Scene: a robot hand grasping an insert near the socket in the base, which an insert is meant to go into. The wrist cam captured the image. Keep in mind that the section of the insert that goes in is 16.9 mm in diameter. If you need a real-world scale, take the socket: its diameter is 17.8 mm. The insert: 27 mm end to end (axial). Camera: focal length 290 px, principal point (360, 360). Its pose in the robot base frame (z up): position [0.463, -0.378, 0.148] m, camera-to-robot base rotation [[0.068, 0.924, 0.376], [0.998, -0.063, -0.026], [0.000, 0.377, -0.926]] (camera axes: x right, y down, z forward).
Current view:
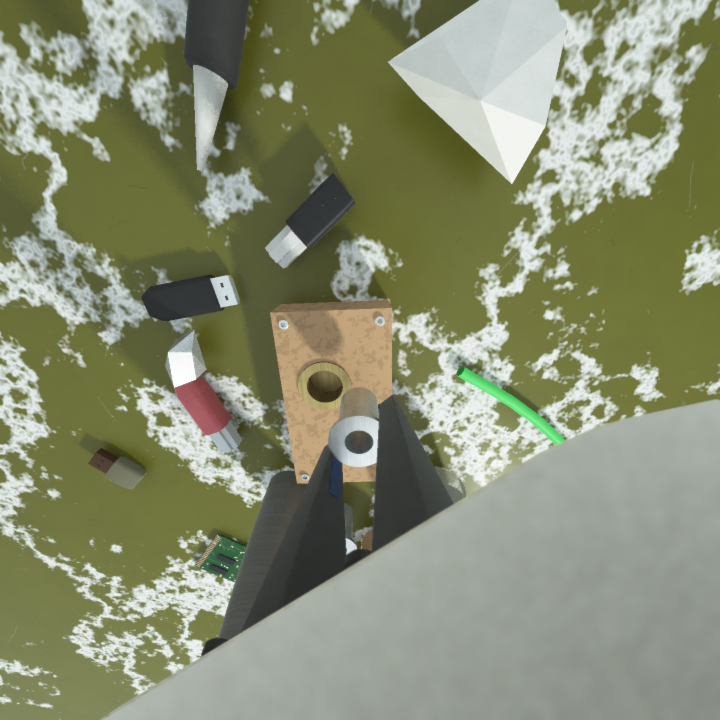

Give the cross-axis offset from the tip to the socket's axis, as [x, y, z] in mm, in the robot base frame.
[-2.6, -16.9, 0.0]
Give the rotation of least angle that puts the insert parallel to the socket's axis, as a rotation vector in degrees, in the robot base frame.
[0, 0, 0]
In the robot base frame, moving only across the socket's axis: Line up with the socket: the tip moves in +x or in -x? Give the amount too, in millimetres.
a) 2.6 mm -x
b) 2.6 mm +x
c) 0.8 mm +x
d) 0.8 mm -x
a
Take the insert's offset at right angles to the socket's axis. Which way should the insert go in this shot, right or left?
It should go left.
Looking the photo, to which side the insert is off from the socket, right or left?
Right
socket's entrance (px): (324, 387)
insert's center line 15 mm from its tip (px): (359, 422)
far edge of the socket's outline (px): (323, 402)
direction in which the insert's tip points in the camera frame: [0.00, -0.38, 0.93]
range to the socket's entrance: 14.5 cm
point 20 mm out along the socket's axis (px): (319, 408)
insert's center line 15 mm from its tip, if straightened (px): (359, 422)
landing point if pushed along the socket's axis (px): (359, 389)
